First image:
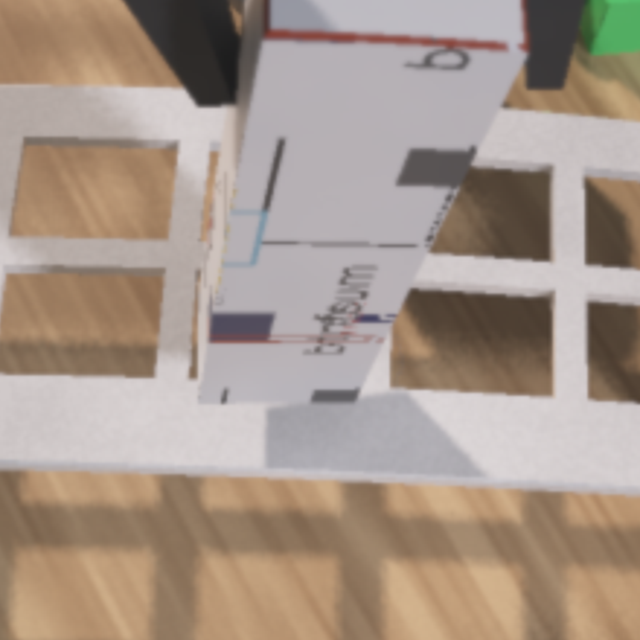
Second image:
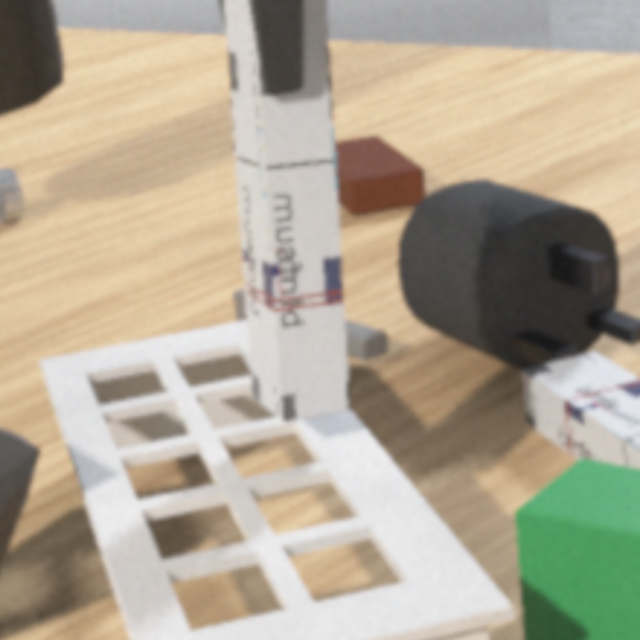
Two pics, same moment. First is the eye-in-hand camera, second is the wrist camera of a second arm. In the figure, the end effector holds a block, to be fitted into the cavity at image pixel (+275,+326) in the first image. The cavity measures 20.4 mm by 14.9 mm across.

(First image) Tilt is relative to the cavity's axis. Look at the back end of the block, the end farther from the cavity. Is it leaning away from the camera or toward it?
Toward it
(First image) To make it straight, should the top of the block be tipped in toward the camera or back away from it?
It should be tipped 4 degrees back away from the camera.
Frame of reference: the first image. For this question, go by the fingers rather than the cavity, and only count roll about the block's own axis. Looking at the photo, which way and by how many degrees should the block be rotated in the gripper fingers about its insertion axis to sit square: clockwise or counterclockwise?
clockwise, 3°
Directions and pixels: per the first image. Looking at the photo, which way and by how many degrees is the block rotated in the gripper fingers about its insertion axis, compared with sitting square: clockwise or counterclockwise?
counterclockwise, 3°
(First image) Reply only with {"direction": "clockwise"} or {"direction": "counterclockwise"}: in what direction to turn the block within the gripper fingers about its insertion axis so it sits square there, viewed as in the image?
{"direction": "clockwise"}
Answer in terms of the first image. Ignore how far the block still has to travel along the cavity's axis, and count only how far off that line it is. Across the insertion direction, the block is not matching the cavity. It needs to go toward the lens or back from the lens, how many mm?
Back from the lens, 6.8 mm.
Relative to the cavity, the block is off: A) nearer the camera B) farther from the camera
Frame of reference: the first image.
A
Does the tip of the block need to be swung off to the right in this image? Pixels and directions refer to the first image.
Yes.
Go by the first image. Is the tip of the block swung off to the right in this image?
No.
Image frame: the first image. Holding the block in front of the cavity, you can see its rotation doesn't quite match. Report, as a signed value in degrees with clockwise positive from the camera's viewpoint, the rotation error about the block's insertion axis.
-5 degrees
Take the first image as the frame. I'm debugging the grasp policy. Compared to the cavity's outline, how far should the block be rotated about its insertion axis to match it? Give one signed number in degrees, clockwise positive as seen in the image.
5°
